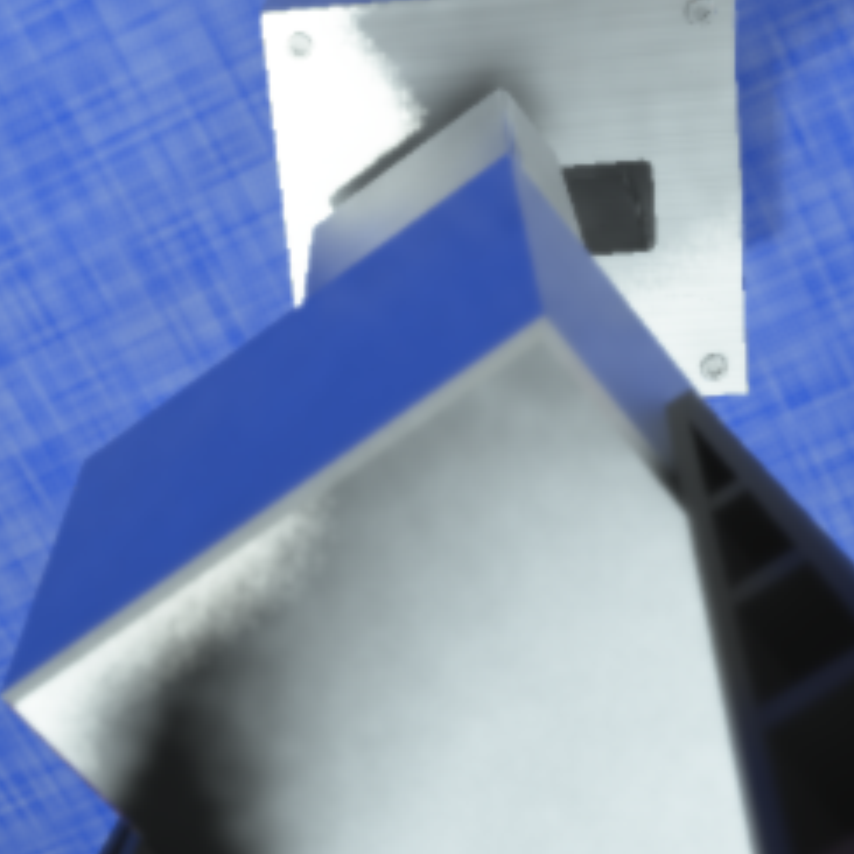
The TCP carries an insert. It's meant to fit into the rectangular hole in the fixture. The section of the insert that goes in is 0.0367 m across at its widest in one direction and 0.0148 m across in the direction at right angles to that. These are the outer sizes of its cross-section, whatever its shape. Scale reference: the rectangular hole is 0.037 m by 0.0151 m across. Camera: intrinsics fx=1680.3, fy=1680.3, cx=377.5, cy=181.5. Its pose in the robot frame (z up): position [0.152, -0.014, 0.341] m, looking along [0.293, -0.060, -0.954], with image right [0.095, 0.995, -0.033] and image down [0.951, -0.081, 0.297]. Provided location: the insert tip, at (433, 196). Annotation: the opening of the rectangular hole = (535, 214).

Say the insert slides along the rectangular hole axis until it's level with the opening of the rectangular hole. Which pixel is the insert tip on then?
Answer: (433, 177)
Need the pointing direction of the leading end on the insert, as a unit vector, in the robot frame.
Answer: [-0.03, -0.02, -1.00]
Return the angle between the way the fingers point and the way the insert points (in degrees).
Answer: 2
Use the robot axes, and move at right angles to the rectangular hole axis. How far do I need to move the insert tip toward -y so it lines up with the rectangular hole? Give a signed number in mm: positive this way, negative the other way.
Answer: -15
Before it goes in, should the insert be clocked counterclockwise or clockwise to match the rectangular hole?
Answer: clockwise
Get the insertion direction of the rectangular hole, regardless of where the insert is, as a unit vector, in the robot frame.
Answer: [0.00, 0.00, -1.00]
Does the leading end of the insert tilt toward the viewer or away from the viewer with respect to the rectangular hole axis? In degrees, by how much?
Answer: 2° toward
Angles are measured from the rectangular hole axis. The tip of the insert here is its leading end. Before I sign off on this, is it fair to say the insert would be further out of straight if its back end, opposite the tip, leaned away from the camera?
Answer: Yes
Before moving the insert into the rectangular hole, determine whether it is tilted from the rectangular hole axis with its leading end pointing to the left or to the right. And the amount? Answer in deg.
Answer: 1° left
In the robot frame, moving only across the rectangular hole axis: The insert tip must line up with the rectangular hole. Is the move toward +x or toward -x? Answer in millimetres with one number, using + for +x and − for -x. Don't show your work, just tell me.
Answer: 7
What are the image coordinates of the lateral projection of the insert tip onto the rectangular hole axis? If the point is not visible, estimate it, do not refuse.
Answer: (538, 235)
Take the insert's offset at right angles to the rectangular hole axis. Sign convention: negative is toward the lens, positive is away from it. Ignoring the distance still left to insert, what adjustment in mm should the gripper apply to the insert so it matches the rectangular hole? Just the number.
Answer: 8
